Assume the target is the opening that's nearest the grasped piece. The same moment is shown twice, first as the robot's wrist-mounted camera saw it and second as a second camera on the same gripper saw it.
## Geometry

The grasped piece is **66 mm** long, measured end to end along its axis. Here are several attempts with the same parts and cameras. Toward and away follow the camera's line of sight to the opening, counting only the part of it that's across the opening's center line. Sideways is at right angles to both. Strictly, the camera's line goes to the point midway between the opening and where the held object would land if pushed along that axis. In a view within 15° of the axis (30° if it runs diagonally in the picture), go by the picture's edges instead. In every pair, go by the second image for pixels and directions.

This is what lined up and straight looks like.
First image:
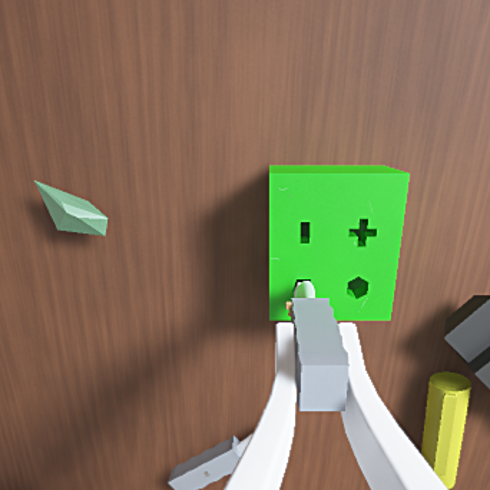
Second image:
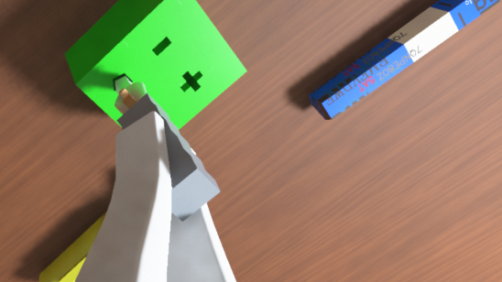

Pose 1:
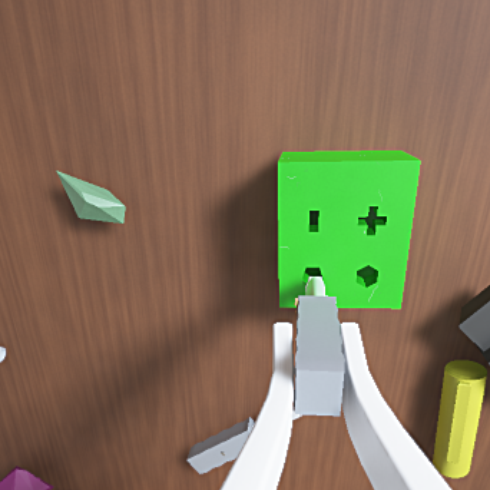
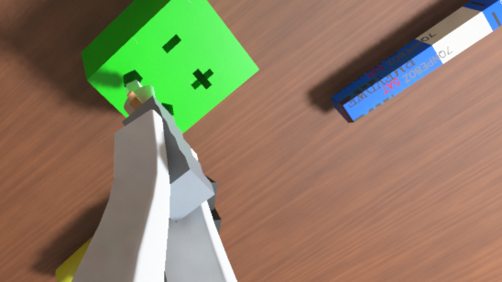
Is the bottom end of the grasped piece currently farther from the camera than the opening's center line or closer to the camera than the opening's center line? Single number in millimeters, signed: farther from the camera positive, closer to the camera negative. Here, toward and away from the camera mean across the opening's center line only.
1
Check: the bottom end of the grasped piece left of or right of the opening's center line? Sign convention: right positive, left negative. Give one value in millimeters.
-1
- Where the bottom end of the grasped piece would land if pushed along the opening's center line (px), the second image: (131, 83)

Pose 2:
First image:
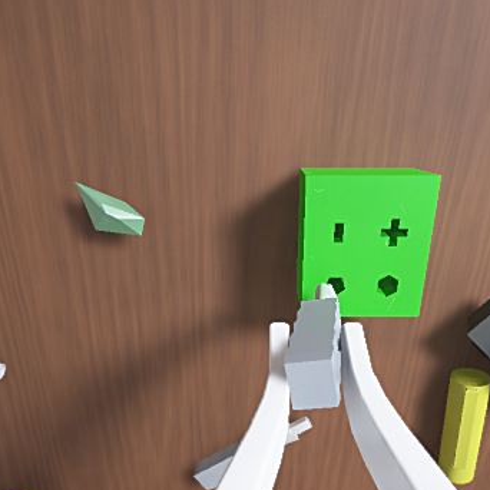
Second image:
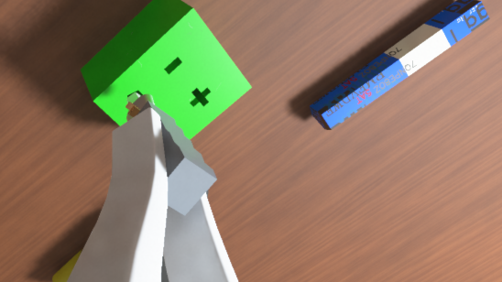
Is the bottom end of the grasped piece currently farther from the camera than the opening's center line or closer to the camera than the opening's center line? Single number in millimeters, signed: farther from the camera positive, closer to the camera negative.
-4
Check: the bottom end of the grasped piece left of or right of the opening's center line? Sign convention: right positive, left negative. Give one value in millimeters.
-1
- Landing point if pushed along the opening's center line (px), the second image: (129, 92)

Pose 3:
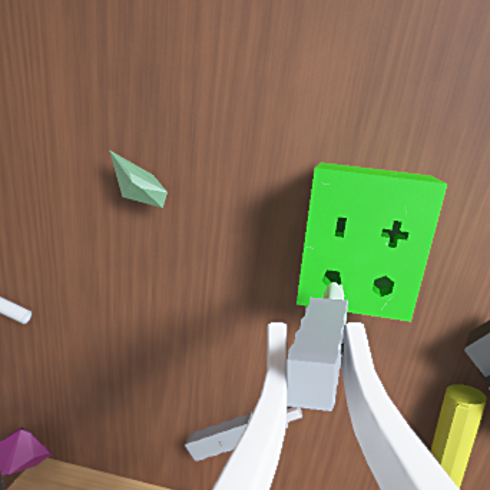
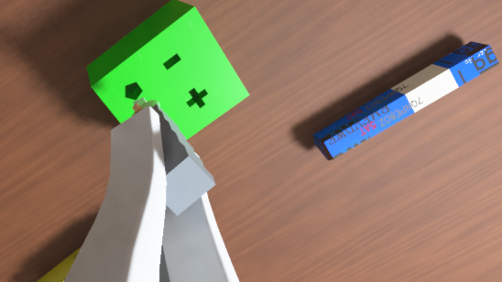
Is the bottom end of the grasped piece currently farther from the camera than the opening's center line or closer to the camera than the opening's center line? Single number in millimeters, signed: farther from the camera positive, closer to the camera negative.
2
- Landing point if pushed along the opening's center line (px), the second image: (134, 94)

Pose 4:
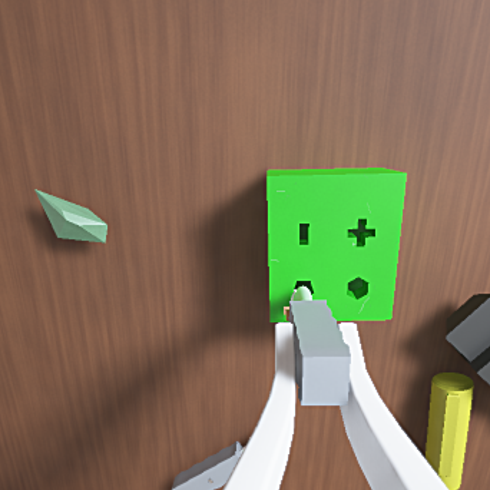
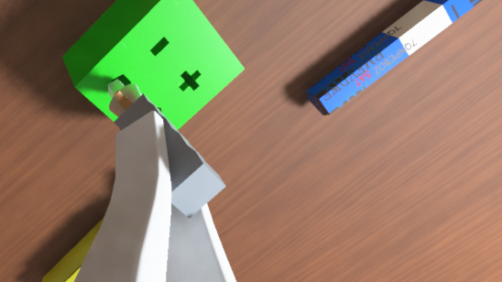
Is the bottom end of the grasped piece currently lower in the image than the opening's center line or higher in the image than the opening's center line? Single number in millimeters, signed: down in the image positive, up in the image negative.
0
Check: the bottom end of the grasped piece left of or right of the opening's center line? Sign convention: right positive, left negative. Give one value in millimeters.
-2
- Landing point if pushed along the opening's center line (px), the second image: (114, 86)

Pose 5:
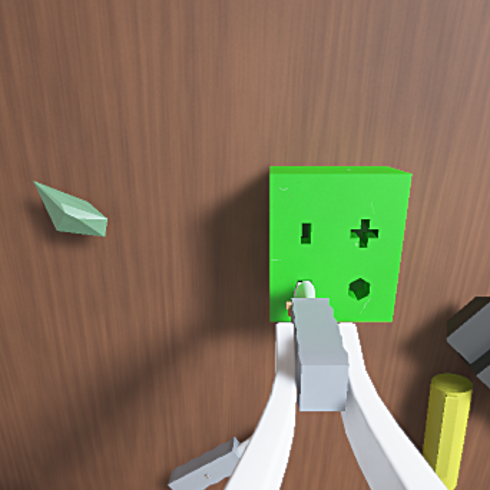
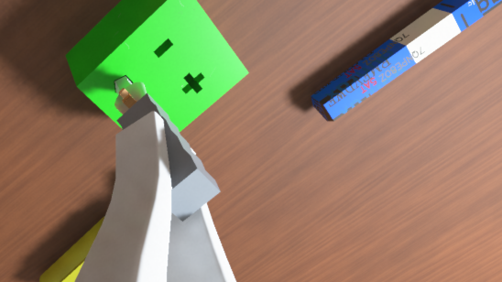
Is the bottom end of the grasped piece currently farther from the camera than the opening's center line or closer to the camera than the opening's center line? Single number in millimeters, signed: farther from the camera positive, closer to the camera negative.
0
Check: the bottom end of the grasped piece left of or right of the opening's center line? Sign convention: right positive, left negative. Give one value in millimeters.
0
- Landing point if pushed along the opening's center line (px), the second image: (122, 84)
